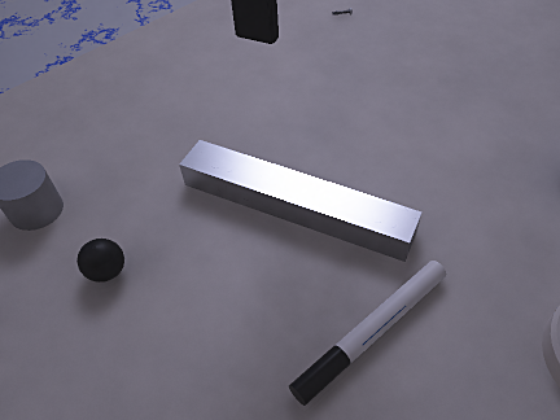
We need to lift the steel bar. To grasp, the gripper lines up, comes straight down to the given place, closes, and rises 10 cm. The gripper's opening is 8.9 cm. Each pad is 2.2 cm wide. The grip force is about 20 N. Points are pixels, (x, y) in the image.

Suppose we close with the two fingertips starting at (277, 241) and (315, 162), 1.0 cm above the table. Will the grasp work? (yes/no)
yes
